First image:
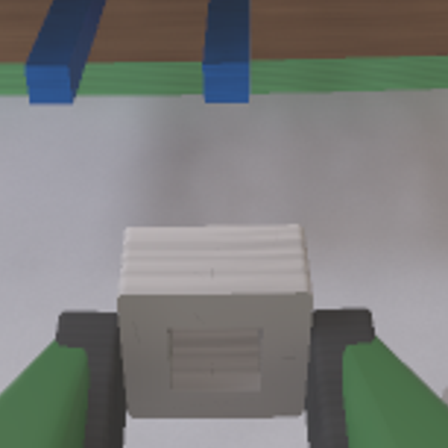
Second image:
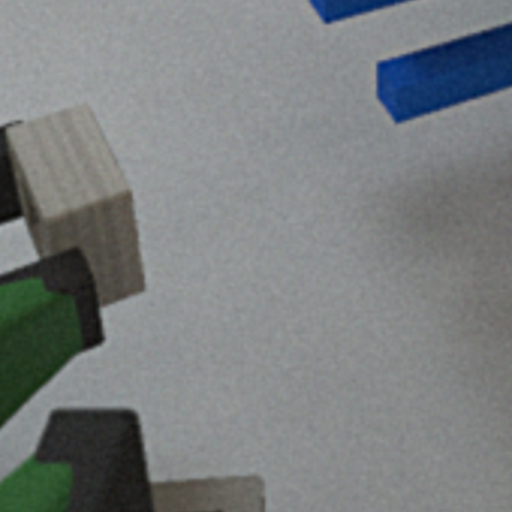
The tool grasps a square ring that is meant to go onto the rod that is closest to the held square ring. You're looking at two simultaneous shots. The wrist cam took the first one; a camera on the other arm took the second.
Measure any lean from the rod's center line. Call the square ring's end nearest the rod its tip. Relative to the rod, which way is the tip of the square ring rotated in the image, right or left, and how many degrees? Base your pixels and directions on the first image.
Left, 3 degrees
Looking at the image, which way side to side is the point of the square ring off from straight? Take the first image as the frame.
Left
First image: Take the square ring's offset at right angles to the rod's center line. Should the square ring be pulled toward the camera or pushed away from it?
pulled
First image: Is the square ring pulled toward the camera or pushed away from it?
pushed
